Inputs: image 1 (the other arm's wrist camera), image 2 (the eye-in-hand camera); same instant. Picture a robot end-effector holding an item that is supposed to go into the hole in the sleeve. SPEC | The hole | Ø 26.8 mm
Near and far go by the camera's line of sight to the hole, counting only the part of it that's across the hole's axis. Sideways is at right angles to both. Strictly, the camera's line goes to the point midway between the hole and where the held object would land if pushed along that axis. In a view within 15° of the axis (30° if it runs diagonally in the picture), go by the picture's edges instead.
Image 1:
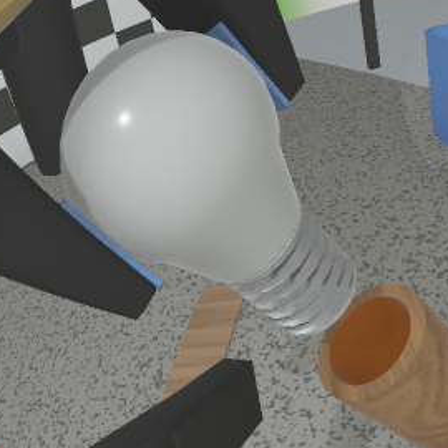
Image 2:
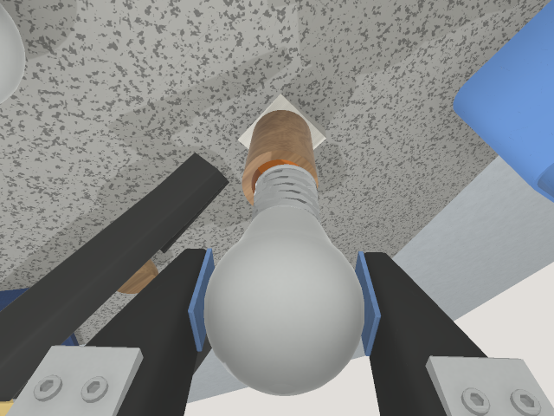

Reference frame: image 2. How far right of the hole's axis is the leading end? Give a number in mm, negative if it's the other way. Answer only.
3

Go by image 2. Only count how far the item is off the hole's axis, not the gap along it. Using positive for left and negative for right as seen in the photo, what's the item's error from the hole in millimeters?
-3 mm

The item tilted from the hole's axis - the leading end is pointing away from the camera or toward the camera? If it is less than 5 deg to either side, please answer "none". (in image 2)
toward

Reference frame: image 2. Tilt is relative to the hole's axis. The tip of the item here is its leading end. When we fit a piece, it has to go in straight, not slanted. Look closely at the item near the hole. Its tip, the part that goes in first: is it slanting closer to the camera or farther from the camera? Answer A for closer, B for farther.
A

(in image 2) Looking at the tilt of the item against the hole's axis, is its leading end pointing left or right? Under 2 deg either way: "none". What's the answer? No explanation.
none

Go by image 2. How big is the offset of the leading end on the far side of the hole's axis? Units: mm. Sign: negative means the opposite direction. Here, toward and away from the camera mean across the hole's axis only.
-8

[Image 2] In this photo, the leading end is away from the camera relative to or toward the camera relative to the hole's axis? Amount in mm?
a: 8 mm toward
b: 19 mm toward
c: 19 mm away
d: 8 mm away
a
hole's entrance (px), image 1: [368, 339]
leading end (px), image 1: [317, 295]
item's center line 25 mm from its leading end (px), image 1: [256, 237]
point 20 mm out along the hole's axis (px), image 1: [319, 298]
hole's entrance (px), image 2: [279, 185]
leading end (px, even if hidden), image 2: [286, 188]
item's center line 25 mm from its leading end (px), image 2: [285, 232]
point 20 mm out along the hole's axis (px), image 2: [278, 210]
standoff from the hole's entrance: 16 mm
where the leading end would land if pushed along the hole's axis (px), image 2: [286, 170]
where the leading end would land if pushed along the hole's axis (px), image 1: [353, 326]
